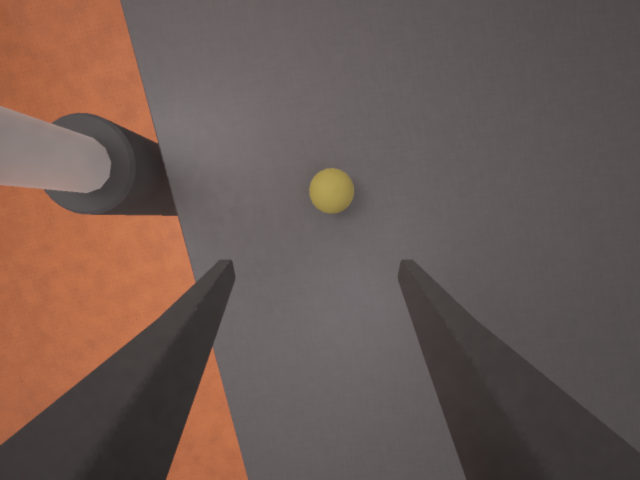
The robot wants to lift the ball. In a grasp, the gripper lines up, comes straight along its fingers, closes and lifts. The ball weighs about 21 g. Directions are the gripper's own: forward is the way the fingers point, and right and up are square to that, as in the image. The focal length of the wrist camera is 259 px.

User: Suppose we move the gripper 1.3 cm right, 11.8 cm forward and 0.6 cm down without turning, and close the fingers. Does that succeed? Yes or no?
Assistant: Yes

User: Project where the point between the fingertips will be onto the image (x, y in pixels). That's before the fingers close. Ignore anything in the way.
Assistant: (331, 195)

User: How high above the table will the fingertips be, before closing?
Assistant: 2.4 cm
